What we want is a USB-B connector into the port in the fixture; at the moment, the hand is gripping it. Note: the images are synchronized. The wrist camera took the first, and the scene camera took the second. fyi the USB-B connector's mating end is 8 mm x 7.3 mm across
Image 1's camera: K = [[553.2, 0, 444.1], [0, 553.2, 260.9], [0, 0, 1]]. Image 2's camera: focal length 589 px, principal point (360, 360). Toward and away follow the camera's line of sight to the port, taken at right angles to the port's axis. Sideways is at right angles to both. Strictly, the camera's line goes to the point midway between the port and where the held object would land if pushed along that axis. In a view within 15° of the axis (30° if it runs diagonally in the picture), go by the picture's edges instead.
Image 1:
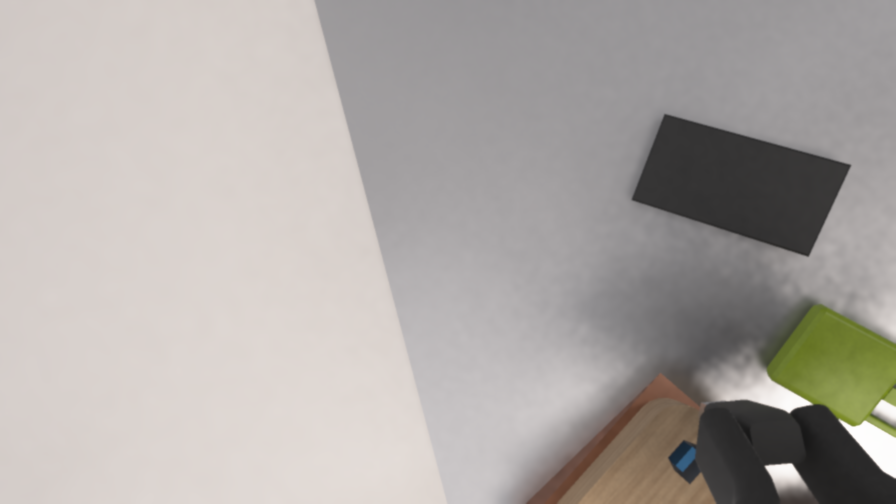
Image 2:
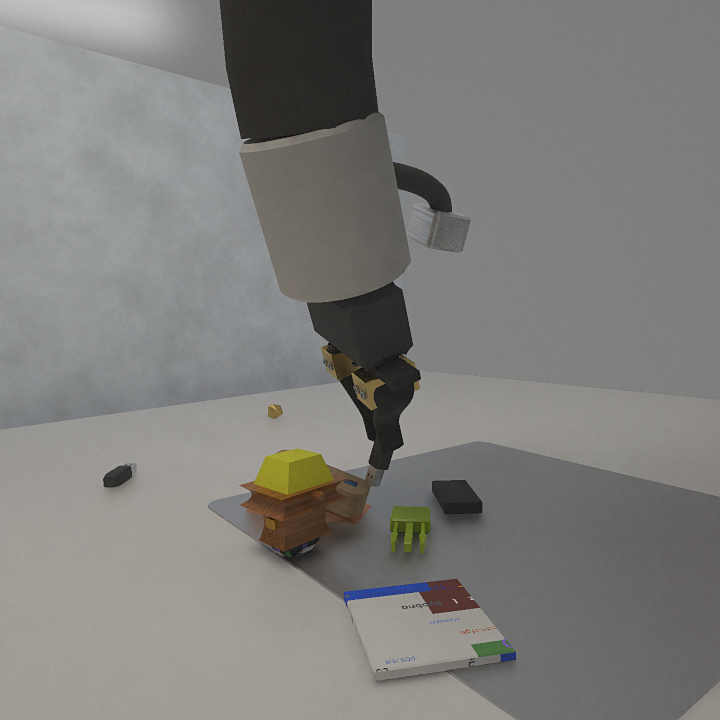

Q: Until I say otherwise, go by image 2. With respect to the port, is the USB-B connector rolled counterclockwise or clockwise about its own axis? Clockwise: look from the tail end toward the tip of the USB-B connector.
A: Clockwise

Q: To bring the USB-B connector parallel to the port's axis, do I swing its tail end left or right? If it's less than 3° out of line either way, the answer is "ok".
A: ok

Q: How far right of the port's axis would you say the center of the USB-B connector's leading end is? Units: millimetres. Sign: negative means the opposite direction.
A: 13

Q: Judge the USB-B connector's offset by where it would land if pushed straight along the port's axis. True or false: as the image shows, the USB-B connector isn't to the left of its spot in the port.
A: True

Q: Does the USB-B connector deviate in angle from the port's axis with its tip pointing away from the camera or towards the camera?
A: Towards

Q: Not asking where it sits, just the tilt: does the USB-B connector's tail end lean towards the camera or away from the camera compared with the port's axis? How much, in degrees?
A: Away, 3°
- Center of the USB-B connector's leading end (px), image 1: (715, 416)
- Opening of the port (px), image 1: (688, 460)
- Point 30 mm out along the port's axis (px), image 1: (735, 494)
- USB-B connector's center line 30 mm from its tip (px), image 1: (762, 436)
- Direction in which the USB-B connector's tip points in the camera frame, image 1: [0.17, 0.15, 0.97]
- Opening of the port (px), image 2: (351, 482)
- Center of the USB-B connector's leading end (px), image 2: (372, 484)
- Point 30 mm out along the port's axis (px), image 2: (364, 438)
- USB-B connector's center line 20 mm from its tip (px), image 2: (381, 454)
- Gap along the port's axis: 3 mm
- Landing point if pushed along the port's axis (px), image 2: (371, 488)
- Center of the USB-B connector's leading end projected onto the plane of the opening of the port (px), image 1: (711, 414)

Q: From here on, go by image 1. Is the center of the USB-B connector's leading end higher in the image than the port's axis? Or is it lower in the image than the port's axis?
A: Higher

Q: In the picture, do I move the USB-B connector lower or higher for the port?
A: Move it lower in the picture.
